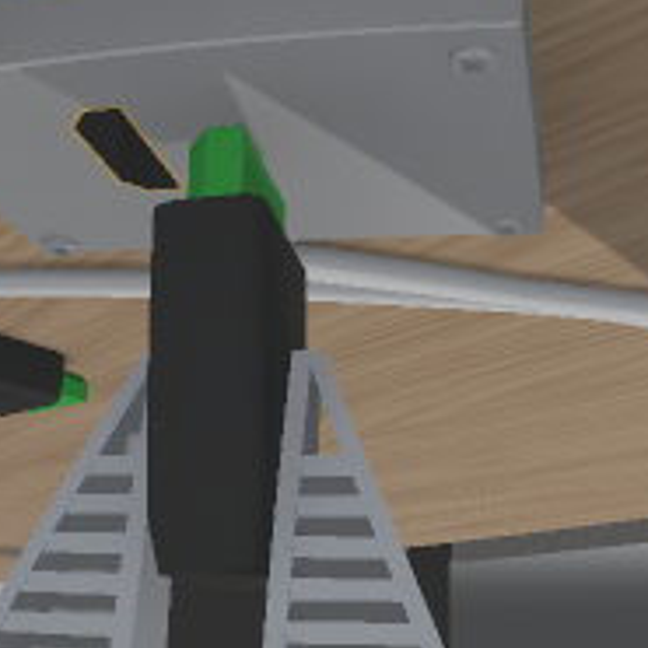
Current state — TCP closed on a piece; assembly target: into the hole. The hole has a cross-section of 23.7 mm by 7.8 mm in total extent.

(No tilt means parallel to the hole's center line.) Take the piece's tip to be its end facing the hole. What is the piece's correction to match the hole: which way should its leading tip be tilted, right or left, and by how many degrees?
Right, 4 degrees
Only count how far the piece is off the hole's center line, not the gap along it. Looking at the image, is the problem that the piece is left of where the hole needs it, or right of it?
It's right of it.
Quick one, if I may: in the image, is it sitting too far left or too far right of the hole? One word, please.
right
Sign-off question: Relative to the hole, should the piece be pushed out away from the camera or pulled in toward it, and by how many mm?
Out away from the camera, 10 mm
